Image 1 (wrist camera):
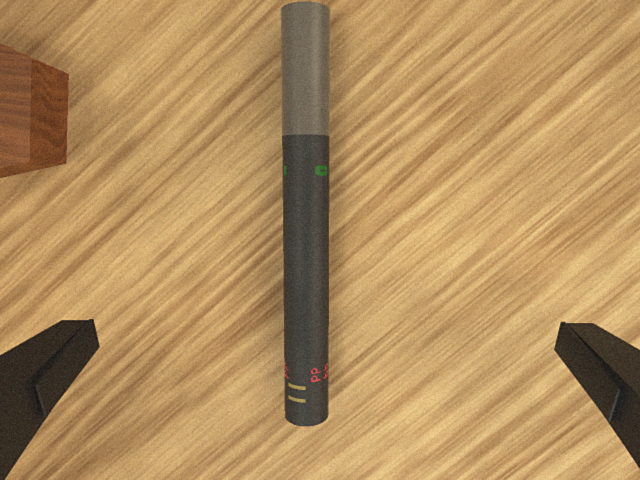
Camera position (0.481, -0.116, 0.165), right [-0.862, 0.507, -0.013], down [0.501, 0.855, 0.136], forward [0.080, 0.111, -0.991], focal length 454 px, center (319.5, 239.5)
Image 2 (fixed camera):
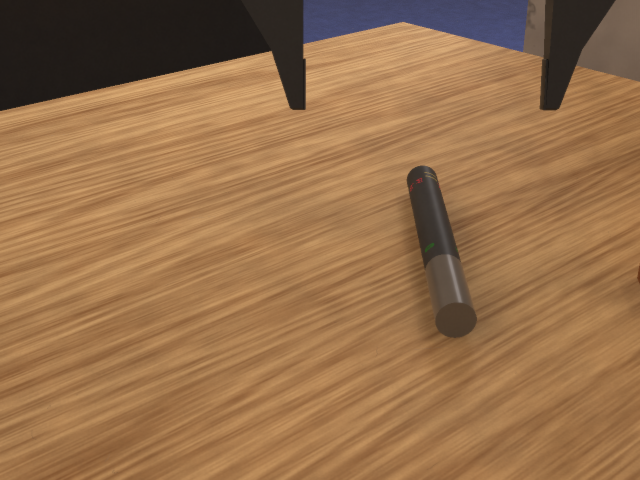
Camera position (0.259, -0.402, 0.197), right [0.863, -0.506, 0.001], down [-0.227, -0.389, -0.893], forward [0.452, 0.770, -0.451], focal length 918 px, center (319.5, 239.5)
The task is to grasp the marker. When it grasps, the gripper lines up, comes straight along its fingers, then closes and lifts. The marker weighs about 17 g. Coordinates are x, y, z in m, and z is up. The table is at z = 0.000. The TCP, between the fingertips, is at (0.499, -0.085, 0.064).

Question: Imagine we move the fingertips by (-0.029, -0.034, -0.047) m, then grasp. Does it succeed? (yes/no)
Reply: no

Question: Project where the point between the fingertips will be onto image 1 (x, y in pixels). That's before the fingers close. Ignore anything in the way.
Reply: (349, 151)
